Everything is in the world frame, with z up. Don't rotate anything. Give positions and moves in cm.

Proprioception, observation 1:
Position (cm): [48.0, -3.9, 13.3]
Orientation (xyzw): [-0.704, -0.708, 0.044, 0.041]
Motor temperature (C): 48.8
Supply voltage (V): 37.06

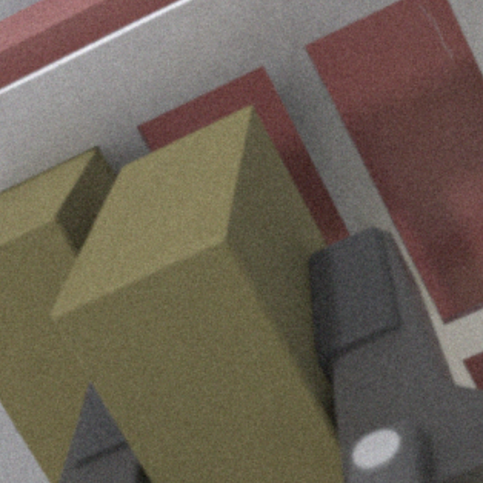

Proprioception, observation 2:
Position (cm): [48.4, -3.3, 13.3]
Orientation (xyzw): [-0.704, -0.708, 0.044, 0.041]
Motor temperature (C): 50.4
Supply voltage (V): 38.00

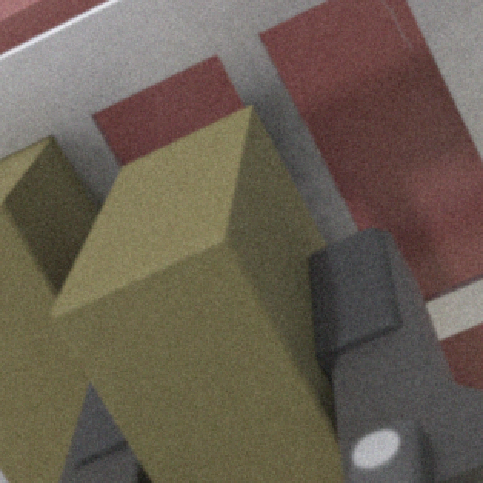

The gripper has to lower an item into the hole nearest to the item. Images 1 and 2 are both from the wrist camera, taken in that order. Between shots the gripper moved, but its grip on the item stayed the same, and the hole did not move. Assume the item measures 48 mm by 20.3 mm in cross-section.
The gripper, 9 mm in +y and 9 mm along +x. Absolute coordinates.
[49.3, -2.4, 13.3]
